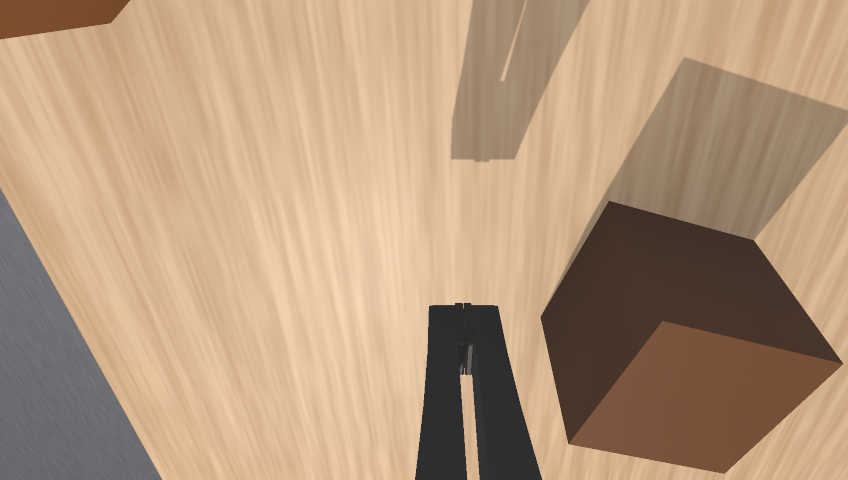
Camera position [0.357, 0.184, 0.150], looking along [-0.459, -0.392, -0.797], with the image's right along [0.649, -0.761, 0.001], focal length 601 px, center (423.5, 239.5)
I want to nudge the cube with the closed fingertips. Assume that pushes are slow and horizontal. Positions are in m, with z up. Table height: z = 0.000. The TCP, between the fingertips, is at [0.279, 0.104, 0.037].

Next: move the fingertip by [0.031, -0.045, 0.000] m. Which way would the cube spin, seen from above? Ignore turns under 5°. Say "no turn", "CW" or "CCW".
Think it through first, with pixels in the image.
The push goes from [462, 317] to [664, 332].
In the image, it goes mostly right.
The center of mass is at [666, 336]. Projected to the push's height, it's at [679, 366].
The push's line passes above the center of mass.
Pushing right, above the center of mass, turns it clockwise.
Answer: CW
